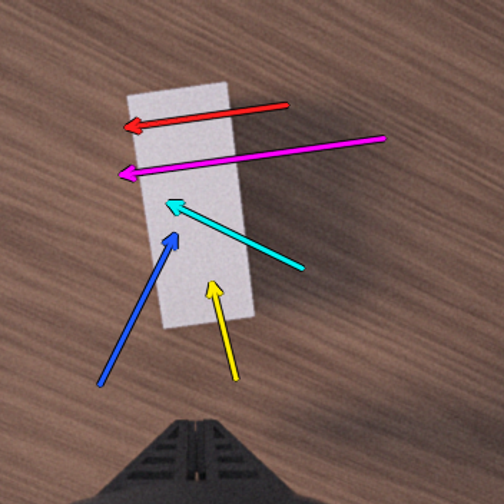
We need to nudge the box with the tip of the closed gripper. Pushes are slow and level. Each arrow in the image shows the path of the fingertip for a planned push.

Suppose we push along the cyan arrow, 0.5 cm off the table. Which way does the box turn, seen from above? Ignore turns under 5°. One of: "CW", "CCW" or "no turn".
CW
